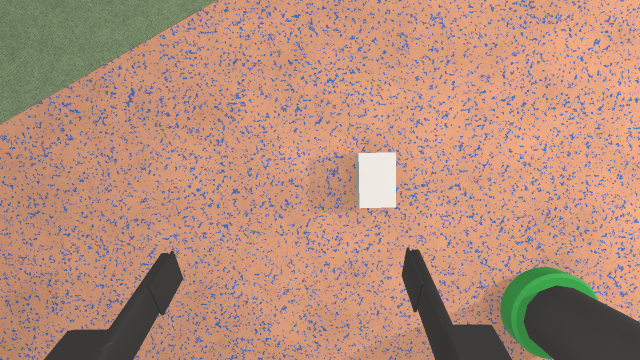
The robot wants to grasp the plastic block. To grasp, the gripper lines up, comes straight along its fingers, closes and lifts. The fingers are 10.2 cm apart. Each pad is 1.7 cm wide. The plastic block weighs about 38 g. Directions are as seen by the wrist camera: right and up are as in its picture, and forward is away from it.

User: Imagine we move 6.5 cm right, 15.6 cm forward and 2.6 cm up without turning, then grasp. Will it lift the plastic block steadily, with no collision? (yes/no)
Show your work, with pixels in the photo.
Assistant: Open fingertips: (321, 191) and (421, 190)
Their height above the table: 0.6 cm
Way in: clear.
The fingers overlap it by 2.1 cm from their tips.
Width at the pads: 3.5 cm
Once gripped, the pads press on it head-on.
Weight: about 38 g
Center of mass: (375, 179)
The pads can hold that.
Answer: yes

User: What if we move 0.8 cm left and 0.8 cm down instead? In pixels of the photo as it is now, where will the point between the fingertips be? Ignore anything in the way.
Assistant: (272, 281)

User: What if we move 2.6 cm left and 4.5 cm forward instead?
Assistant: (256, 241)
